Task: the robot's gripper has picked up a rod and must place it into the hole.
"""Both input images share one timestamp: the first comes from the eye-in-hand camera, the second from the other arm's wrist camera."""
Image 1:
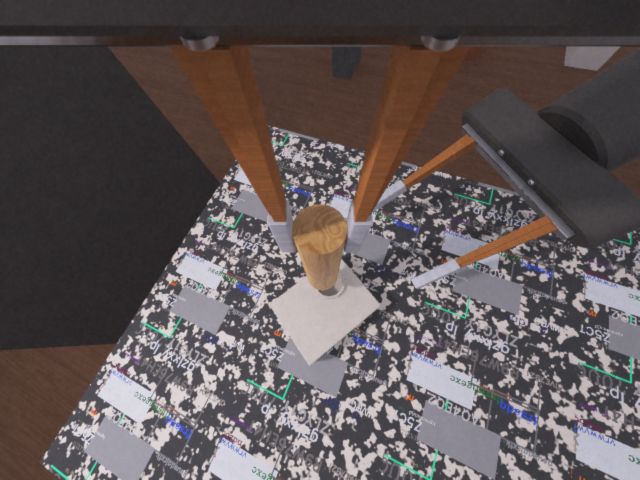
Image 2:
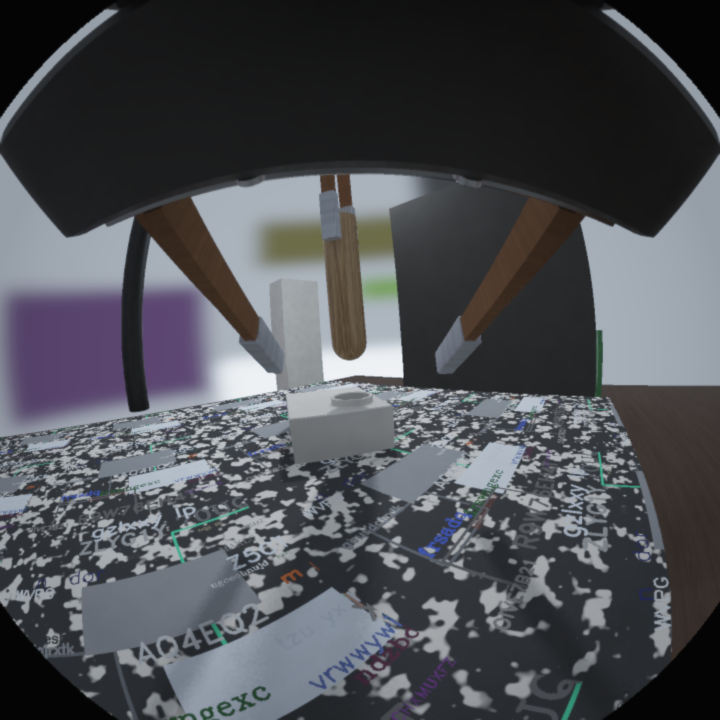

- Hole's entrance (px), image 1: (329, 282)
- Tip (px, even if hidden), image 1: (322, 278)
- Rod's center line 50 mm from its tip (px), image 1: (321, 264)
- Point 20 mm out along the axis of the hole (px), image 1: (328, 279)
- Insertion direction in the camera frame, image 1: [0.09, 0.36, 0.93]
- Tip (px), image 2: (350, 360)
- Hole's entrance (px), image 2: (351, 395)
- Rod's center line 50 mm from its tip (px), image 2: (345, 299)
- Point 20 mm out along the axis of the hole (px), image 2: (349, 371)
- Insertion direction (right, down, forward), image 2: [0.07, 0.99, 0.08]
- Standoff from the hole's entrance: 28 mm
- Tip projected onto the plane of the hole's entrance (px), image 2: (353, 394)
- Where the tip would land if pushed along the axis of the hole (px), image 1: (324, 283)
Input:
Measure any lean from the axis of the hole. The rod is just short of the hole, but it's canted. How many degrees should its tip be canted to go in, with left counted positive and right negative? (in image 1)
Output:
-4°
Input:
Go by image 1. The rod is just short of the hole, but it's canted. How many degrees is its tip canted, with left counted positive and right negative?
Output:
+4°
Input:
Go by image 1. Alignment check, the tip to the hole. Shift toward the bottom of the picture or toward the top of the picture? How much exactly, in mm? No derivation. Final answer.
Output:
Up, 1 mm
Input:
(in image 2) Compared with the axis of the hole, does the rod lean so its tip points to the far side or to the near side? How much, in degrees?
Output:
Far side, 3°
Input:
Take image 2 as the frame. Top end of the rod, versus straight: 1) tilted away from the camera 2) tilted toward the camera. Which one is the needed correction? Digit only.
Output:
1
